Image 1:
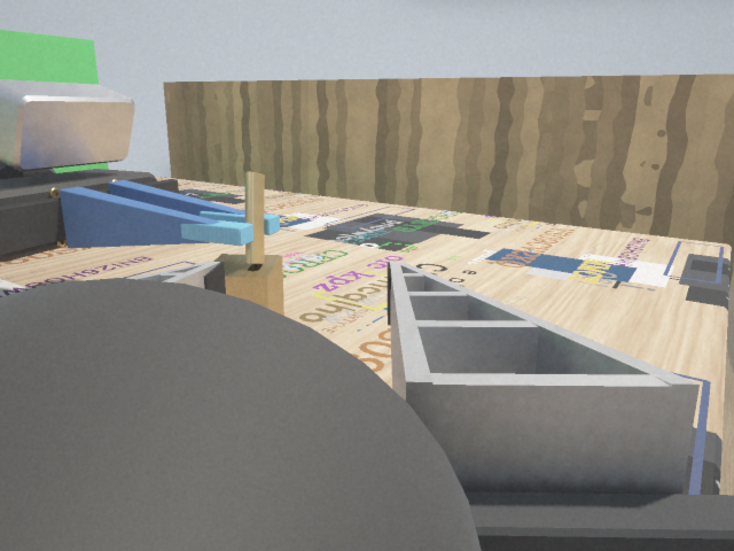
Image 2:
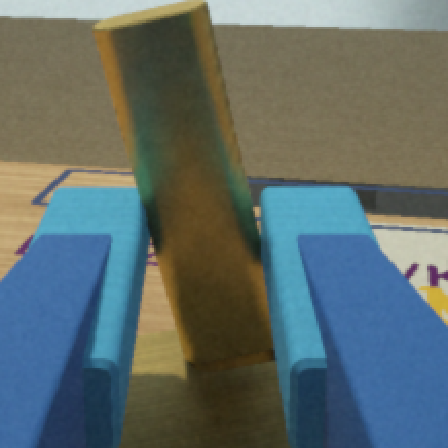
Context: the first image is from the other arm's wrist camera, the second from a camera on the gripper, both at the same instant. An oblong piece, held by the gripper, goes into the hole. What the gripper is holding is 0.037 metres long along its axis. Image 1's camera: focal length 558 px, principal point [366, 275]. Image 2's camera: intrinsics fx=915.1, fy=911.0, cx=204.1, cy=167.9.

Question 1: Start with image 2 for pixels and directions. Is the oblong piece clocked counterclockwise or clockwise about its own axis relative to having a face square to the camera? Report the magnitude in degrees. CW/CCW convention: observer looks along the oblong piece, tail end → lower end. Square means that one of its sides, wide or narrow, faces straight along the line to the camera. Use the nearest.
6° clockwise
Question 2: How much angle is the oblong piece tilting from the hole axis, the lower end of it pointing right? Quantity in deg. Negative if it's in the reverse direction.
12
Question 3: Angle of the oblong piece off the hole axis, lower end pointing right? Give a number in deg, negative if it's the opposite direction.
12
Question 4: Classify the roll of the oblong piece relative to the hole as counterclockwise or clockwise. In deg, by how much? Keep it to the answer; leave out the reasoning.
20° clockwise
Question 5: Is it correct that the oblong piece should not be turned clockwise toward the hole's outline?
Yes
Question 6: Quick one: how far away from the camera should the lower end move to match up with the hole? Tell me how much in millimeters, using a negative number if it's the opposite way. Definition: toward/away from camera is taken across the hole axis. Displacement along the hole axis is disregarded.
1
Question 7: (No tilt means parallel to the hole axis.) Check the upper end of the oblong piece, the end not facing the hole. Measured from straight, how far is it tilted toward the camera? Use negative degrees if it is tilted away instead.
6°
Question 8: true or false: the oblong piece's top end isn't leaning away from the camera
true
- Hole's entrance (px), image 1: [255, 267]
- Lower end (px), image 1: [254, 263]
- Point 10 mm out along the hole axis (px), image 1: [254, 243]
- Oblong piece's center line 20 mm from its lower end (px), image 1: [254, 214]
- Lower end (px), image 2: [233, 346]
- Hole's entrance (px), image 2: [239, 354]
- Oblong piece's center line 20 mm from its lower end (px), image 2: [190, 179]
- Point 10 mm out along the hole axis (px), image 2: [241, 269]
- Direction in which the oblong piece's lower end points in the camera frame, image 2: [0.22, 0.89, 0.39]
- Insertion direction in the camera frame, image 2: [0.00, 0.95, 0.31]
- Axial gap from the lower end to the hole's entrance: 1 mm
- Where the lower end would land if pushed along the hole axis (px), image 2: [232, 357]
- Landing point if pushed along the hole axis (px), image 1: [255, 266]
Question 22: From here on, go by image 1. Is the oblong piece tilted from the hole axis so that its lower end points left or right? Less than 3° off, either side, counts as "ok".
ok
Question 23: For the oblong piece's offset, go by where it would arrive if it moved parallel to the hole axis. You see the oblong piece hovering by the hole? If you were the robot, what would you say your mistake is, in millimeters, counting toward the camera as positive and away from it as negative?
-1 mm
